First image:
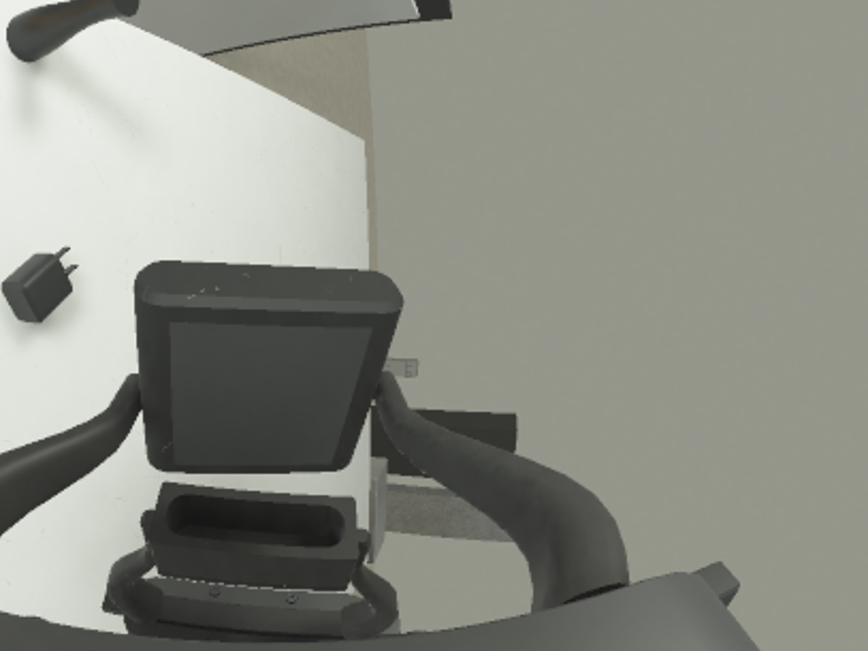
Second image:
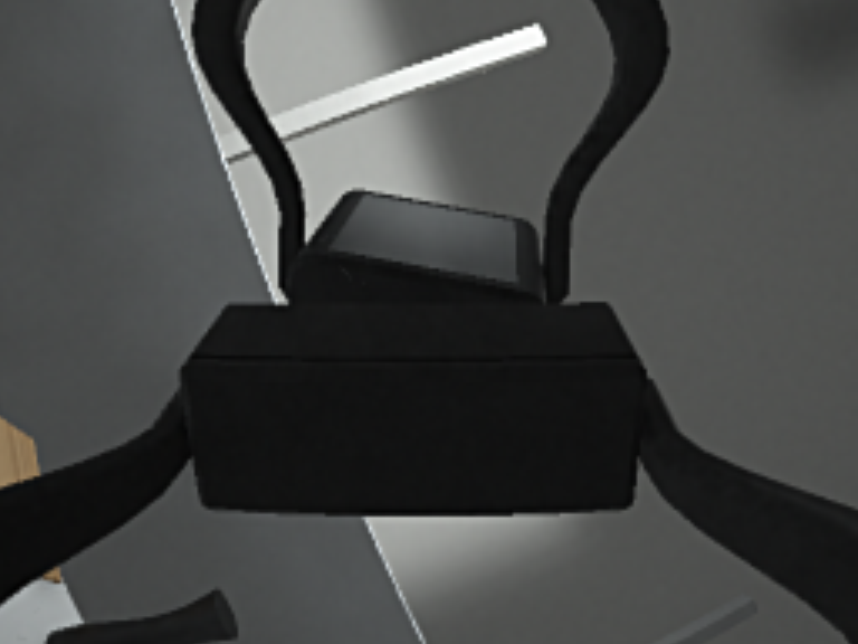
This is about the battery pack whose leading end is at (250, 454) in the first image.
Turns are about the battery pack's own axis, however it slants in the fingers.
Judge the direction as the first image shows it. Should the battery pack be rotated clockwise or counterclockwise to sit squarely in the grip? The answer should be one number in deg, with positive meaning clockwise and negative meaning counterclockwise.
6
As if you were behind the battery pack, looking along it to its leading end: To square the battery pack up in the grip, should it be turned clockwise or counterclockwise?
Clockwise
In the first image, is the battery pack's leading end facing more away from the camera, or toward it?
Away
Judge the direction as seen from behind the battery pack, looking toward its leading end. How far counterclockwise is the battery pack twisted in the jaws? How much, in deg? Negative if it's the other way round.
6
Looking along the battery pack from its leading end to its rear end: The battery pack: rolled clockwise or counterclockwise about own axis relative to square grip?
Clockwise
